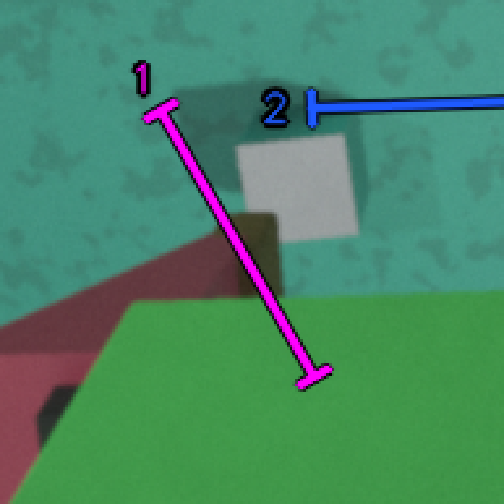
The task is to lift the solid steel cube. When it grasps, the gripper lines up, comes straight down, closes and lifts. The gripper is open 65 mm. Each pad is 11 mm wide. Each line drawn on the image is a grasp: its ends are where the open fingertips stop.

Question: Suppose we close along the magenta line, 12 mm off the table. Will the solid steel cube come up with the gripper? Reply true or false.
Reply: false
